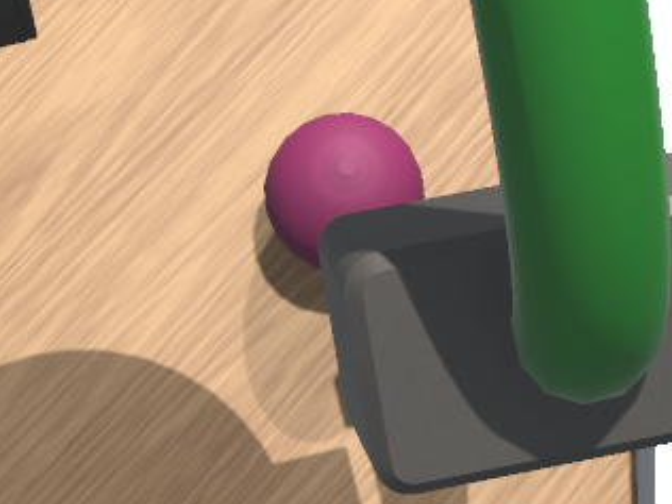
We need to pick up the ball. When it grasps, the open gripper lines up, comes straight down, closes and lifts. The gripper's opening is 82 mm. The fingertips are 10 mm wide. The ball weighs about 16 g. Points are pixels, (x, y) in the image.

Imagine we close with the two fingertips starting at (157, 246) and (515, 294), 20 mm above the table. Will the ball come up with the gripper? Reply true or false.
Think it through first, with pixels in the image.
Way in: clear.
The fingers overlap it by 10 mm from their tips.
They only catch its edge, so the first finger pushes it aside.
Answer: false
